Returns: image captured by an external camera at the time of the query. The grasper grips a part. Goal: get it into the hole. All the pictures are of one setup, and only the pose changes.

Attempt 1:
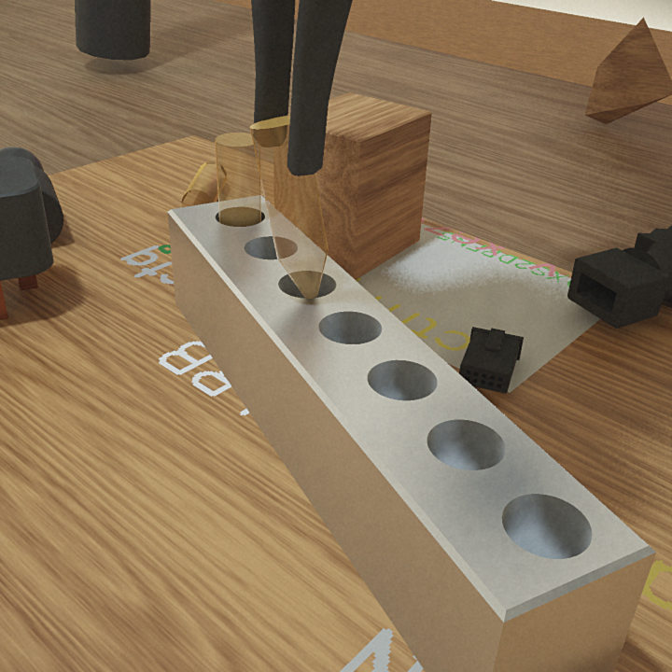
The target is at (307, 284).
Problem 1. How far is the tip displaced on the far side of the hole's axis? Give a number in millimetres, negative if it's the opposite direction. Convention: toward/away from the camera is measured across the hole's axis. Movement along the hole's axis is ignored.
-7.9
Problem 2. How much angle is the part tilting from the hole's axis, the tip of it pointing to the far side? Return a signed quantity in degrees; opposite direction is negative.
-7
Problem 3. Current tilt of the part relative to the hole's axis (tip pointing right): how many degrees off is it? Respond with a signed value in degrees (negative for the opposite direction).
11

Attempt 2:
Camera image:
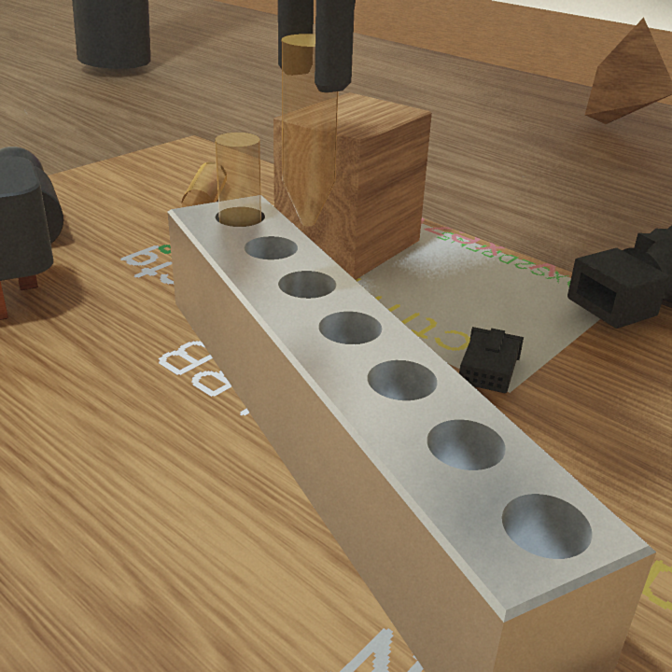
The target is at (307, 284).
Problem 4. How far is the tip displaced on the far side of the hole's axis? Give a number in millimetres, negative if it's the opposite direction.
0.0
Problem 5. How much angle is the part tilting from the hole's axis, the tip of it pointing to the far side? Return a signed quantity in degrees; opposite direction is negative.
0
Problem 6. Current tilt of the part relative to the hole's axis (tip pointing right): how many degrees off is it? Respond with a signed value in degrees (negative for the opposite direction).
0

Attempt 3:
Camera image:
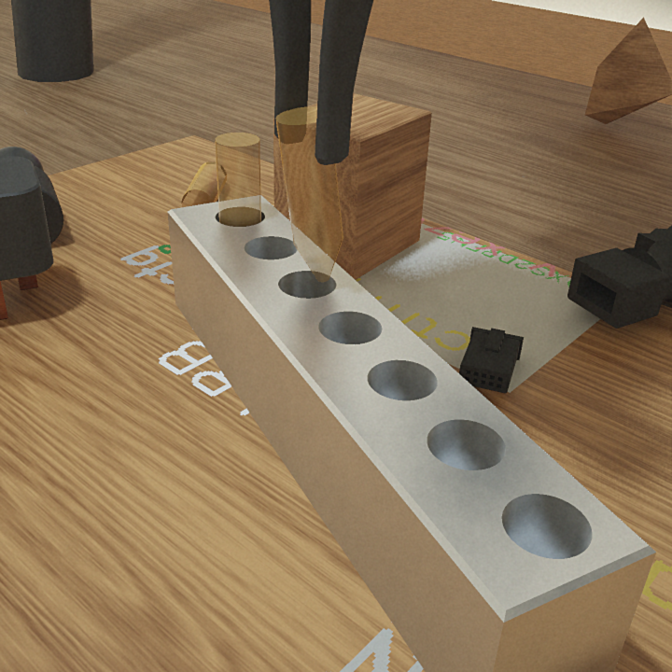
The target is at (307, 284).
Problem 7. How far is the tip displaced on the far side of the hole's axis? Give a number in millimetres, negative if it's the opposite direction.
2.5
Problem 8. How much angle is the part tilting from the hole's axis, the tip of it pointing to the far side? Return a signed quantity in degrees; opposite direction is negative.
1
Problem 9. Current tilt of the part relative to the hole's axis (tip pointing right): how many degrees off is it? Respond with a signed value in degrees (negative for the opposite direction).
7

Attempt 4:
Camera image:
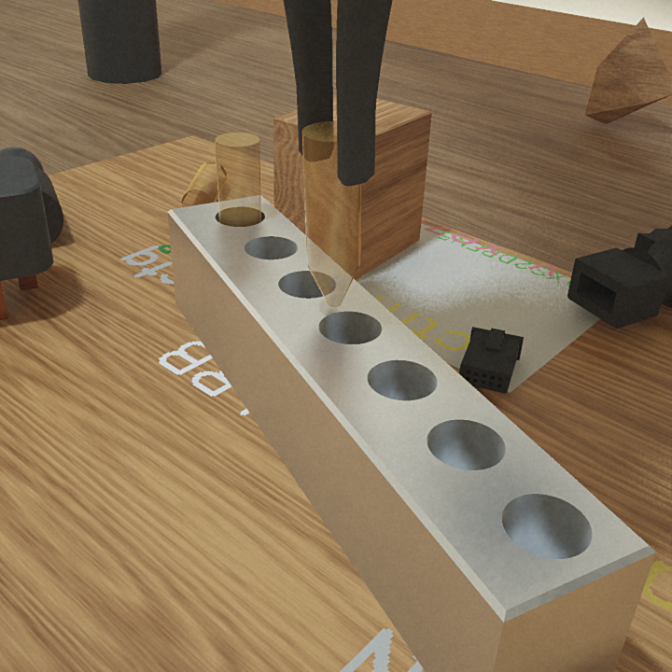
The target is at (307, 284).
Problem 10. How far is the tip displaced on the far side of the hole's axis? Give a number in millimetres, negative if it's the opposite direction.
-13.5
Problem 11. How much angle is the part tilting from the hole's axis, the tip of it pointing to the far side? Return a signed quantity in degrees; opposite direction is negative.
2
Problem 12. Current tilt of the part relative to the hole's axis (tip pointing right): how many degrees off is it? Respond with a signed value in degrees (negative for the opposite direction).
2

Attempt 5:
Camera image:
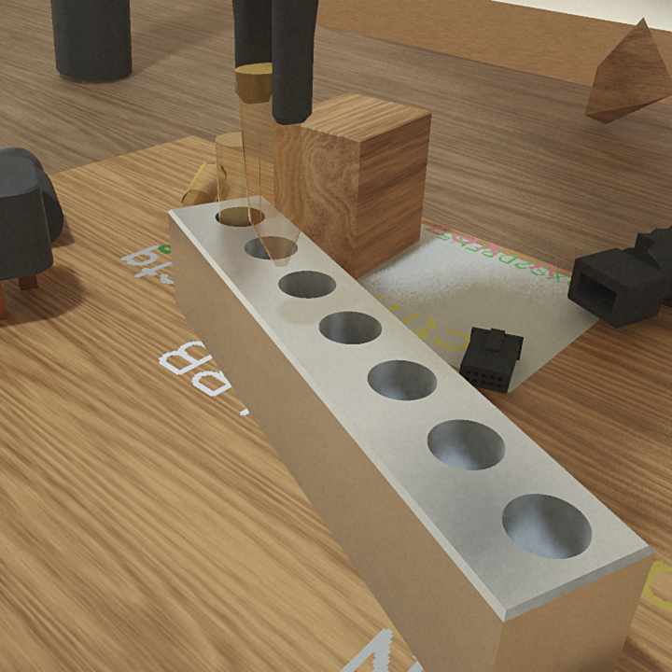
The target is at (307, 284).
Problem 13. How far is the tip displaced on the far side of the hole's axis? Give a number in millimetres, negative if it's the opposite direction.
-18.7
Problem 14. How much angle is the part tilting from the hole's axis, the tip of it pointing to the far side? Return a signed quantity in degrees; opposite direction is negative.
-4
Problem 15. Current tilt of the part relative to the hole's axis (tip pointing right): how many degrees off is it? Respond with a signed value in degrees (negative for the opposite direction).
4

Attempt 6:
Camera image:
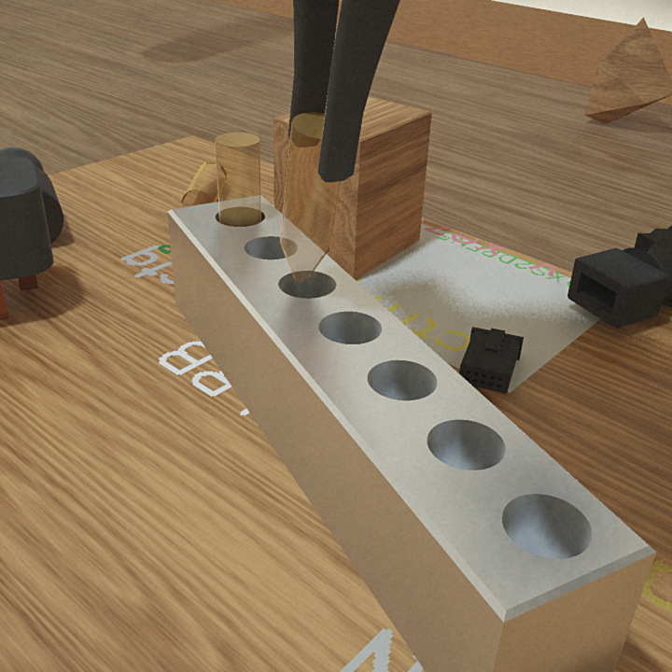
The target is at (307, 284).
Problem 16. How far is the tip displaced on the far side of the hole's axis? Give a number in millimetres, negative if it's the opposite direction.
1.2
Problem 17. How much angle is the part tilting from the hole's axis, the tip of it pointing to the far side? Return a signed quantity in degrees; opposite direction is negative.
9
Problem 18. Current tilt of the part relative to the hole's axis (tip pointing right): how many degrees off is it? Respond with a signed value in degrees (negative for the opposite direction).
-5

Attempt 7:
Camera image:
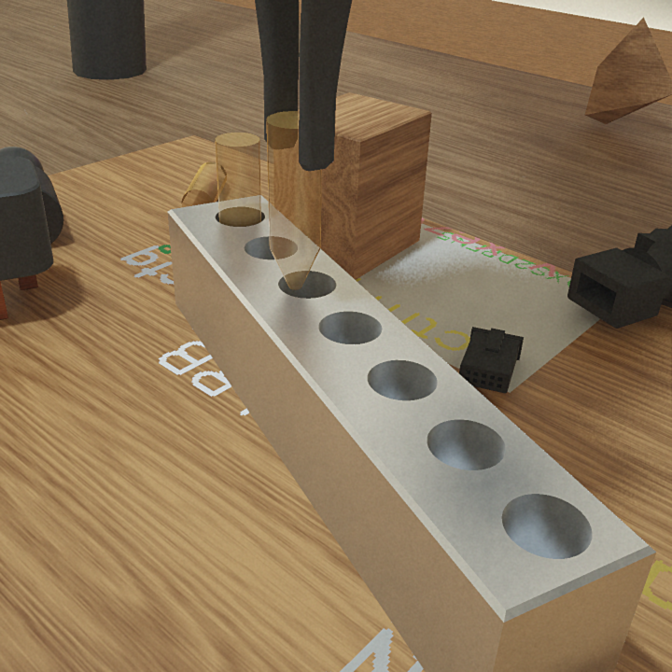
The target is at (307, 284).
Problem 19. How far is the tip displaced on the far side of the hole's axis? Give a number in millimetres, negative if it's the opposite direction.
-2.1
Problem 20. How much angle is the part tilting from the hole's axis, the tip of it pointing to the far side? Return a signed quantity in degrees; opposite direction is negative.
1
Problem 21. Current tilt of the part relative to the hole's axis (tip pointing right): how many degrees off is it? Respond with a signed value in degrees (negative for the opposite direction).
0

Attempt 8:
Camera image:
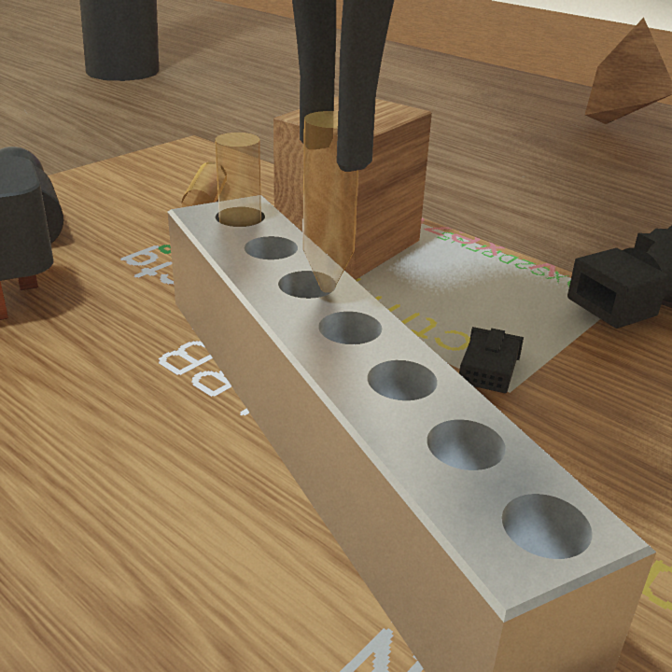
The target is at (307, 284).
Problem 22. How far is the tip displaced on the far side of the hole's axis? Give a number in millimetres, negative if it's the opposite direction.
-5.3
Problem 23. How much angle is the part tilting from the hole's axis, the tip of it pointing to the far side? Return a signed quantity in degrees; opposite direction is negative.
0
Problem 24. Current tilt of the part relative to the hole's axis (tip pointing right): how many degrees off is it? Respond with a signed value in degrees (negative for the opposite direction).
0
